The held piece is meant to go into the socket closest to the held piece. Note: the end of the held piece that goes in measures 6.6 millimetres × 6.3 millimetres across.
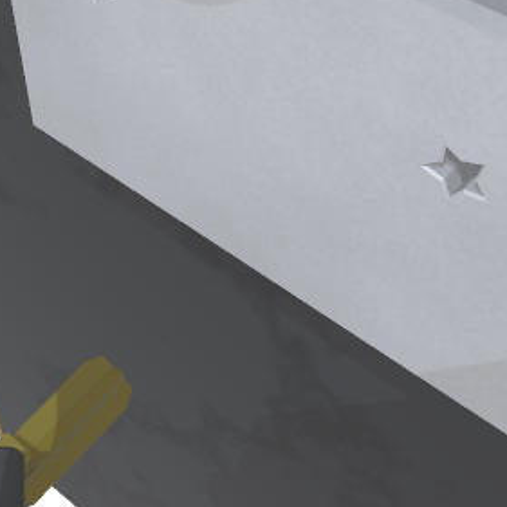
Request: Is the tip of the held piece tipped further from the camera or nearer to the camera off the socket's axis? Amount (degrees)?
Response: 5 degrees nearer
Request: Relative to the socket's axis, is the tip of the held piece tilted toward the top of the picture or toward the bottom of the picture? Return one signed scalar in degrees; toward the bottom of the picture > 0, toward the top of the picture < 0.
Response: -2
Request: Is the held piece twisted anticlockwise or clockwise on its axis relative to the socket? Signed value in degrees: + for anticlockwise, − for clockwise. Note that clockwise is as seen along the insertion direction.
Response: -4
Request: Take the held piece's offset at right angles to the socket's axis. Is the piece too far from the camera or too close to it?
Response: Too far from the camera, by 2.8 mm.
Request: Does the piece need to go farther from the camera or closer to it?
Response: Closer to the camera, by 2.8 mm.
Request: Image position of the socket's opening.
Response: (455, 175)
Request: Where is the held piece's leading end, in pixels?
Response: (114, 371)
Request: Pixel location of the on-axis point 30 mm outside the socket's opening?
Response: (275, 357)
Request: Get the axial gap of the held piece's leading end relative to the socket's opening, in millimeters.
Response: 42.2
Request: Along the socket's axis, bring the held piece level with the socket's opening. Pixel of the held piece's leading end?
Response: (371, 124)
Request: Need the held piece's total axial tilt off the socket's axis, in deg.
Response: 5
